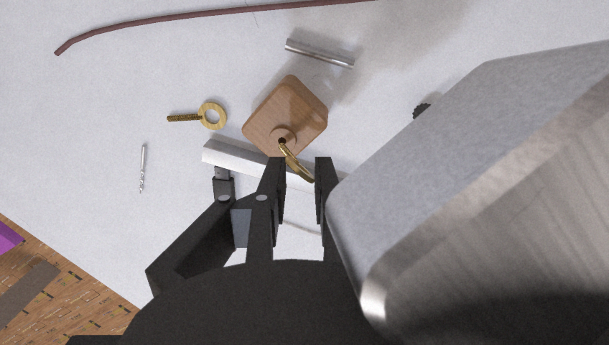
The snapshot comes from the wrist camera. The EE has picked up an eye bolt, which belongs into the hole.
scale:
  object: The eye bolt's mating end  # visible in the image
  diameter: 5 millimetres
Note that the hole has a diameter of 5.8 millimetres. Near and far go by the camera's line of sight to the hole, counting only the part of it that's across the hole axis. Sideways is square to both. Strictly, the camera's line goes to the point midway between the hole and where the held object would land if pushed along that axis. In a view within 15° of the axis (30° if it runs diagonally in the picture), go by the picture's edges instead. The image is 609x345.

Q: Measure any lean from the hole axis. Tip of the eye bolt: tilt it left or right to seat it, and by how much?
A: Right by 23°

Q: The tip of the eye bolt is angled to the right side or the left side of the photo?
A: It is angled to the left side.

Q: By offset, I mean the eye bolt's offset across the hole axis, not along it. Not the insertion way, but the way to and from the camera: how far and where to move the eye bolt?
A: 1.6 mm closer to the camera

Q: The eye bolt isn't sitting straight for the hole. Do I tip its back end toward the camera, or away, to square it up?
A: Away

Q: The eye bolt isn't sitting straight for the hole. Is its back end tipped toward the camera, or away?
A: Toward
